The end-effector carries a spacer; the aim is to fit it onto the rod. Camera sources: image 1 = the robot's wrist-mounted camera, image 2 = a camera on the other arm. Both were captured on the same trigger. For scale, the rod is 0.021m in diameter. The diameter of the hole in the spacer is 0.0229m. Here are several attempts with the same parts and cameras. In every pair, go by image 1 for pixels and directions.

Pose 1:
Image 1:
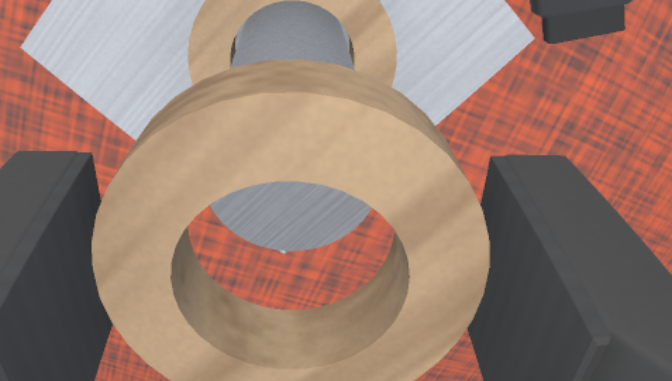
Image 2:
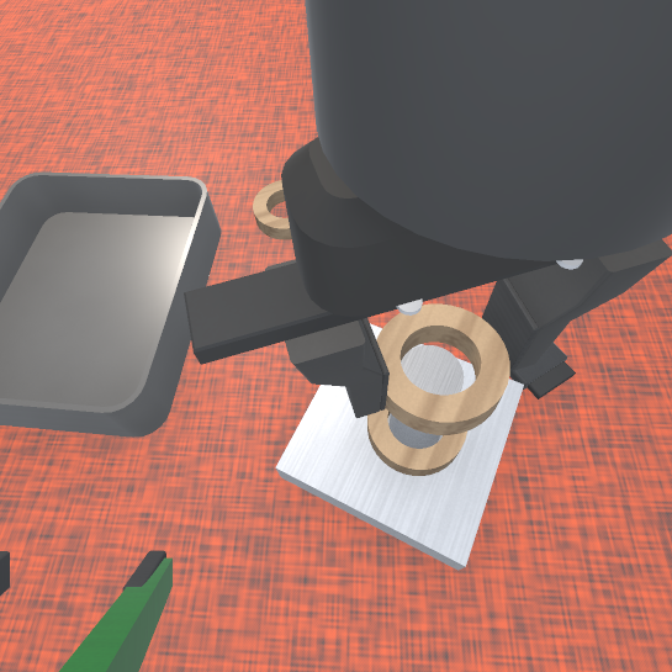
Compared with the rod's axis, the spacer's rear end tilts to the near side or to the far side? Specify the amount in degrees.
3° to the near side

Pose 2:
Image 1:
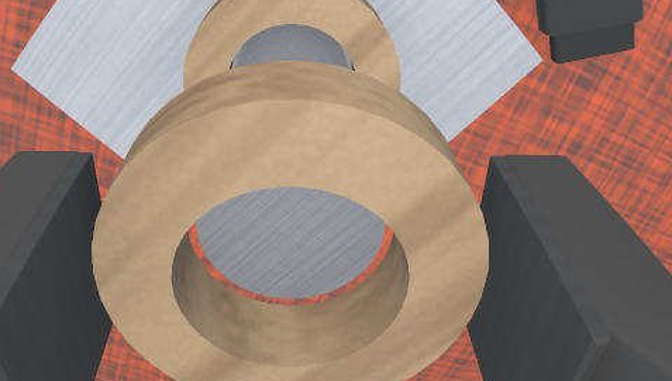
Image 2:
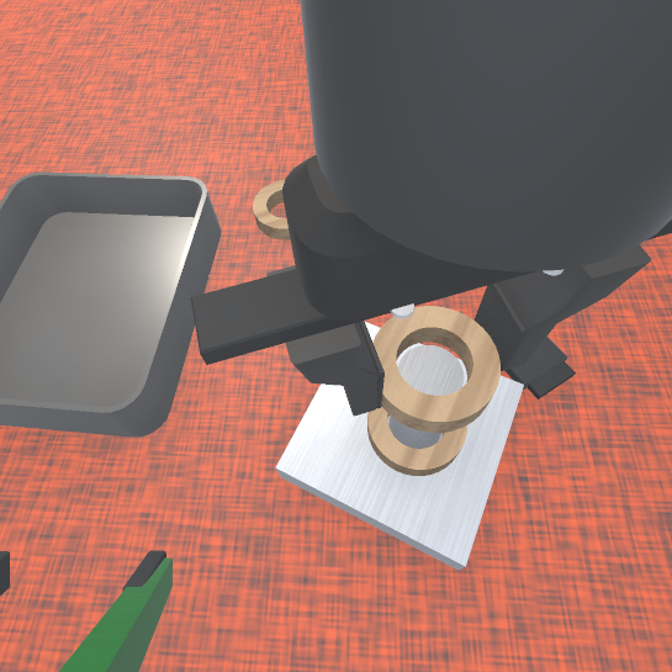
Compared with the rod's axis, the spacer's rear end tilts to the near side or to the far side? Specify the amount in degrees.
0°

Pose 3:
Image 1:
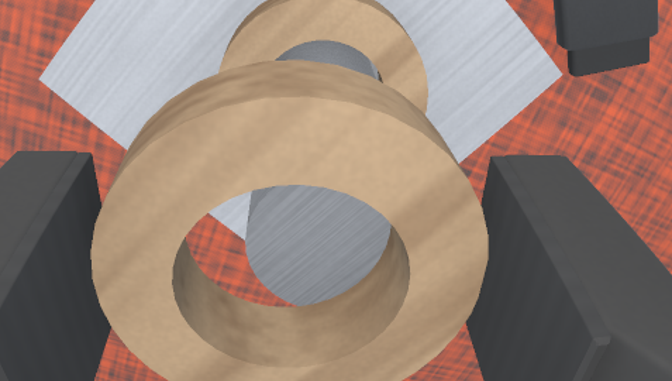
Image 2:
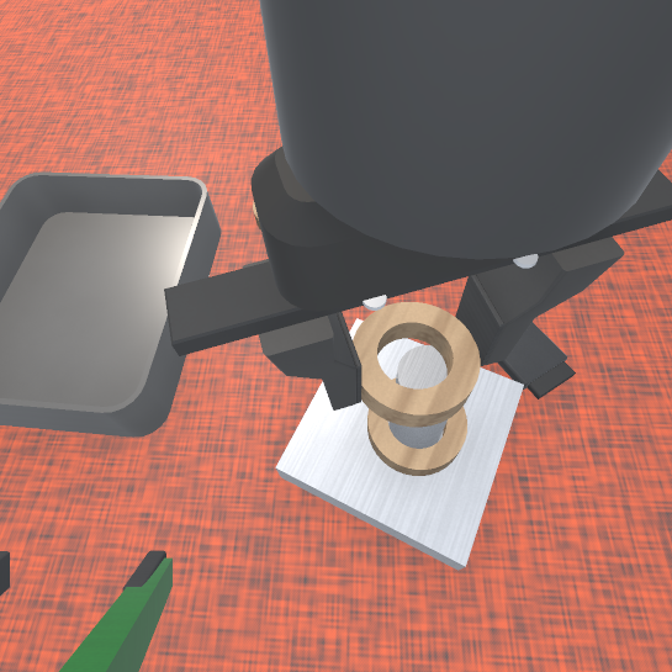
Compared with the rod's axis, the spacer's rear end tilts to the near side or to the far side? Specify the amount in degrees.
1° to the near side
